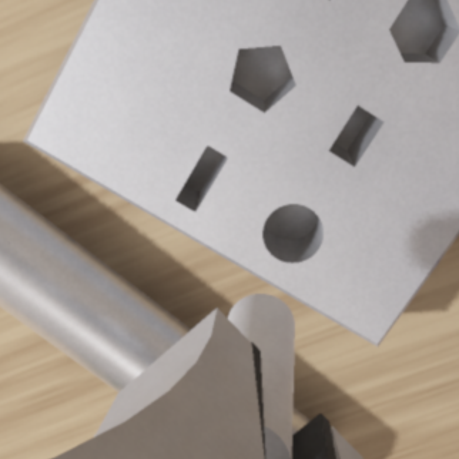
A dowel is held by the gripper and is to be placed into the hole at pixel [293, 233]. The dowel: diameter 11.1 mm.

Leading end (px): (261, 325)
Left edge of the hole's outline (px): (262, 236)
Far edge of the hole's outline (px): (294, 263)
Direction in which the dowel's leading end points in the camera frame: [0.06, -0.35, 0.93]
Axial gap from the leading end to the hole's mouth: 37.0 mm
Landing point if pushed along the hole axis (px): (260, 257)
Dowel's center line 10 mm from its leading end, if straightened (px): (261, 349)
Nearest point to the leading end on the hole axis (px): (301, 298)
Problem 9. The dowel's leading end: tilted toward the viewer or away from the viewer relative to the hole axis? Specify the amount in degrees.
3° away
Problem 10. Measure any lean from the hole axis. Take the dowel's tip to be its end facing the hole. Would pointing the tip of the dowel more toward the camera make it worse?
No
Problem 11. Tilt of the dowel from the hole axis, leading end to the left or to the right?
Right
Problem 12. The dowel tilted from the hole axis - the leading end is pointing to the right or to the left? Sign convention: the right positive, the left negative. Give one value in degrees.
3
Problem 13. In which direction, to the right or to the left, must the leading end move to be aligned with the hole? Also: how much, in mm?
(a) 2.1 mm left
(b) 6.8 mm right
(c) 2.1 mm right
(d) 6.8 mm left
b
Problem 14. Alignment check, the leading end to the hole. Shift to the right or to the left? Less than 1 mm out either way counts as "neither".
Right
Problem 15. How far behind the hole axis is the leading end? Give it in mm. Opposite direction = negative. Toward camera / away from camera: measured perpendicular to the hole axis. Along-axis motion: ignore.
4.3
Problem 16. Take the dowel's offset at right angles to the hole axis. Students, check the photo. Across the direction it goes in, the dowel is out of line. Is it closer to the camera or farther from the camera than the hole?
Farther
